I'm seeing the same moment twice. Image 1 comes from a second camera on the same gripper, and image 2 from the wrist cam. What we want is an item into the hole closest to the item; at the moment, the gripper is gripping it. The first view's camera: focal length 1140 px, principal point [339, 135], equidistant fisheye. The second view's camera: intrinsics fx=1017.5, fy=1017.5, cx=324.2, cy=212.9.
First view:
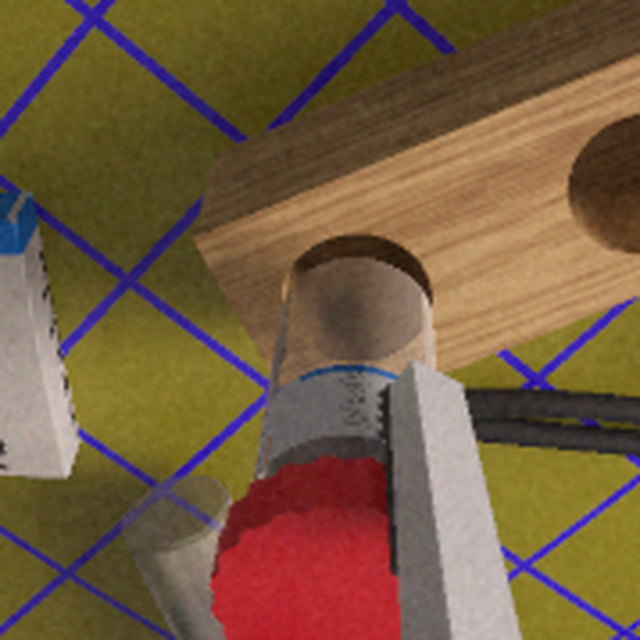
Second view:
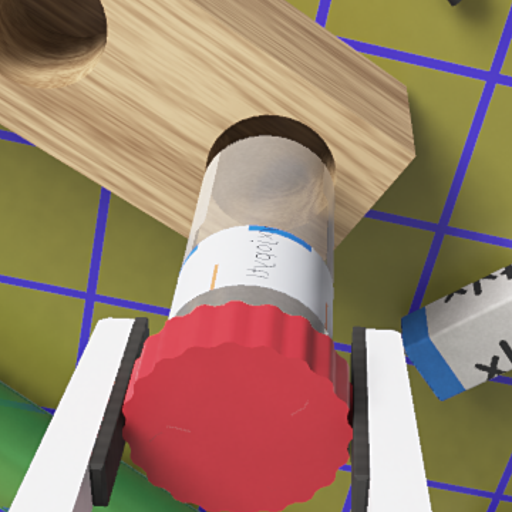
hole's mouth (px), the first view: [357, 300]
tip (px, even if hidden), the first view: [356, 321]
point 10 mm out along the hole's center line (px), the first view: [357, 332]
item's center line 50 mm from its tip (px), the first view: [346, 524]
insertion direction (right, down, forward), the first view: [0.01, -0.39, 0.92]
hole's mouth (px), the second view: [271, 174]
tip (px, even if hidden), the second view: [268, 192]
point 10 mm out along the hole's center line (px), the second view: [267, 199]
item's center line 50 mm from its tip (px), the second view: [246, 364]
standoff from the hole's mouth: 6.9 mm
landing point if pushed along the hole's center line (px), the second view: [271, 175]
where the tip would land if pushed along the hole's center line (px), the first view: [356, 299]
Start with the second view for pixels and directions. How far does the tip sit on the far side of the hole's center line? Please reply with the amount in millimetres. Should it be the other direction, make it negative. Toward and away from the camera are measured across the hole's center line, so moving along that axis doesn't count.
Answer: +0.2
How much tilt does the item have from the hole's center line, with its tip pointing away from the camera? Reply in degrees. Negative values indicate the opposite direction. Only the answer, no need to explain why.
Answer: -1.9
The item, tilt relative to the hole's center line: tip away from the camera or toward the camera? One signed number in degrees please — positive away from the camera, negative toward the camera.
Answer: -1.9
